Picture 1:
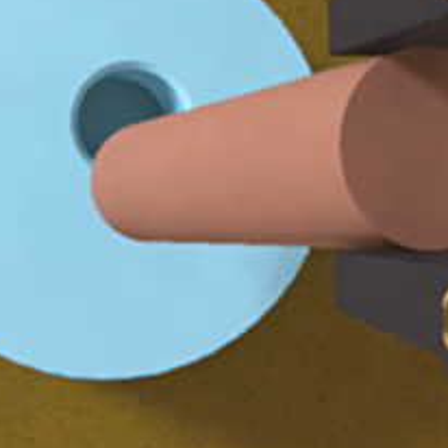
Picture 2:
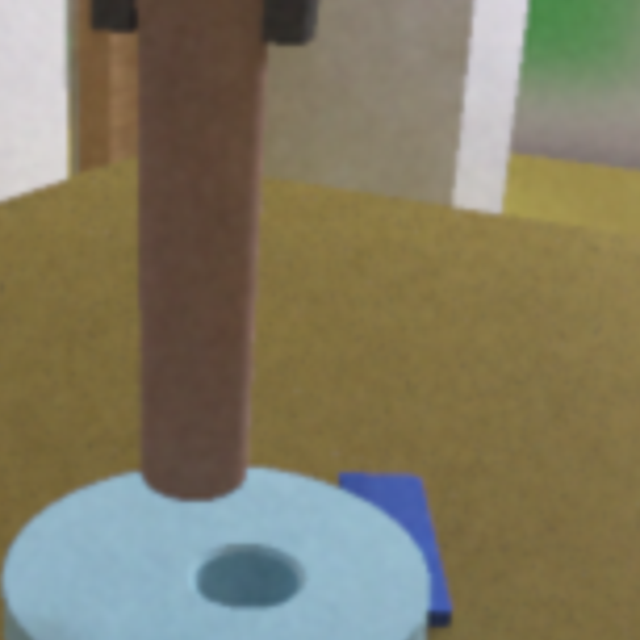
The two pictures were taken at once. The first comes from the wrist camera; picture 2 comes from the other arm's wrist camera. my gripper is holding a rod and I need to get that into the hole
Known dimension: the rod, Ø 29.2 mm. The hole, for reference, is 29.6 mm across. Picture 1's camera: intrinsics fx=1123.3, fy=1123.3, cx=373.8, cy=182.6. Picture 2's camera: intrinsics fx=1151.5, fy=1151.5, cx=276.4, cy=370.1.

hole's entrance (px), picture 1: [134, 122]
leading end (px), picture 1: [149, 182]
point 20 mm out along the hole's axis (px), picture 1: [148, 117]
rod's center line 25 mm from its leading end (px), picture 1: [183, 178]
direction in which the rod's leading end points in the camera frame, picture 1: [-0.48, 0.04, 0.88]
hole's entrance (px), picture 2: [246, 574]
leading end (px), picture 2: [194, 470]
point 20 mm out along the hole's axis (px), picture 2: [249, 512]
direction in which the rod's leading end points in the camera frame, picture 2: [-0.05, 0.87, 0.50]
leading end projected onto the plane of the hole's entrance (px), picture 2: [191, 562]
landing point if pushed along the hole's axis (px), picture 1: [129, 183]
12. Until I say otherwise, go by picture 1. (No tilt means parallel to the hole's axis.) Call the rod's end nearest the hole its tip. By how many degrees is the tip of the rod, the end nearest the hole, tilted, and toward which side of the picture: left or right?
7° to the left
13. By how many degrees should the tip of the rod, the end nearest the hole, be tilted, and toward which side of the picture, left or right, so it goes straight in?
7° to the right
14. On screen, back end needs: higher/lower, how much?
Lower, 2°
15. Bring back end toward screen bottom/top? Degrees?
Toward screen bottom, 2°
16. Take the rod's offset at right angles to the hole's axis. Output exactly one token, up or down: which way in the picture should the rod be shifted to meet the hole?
up
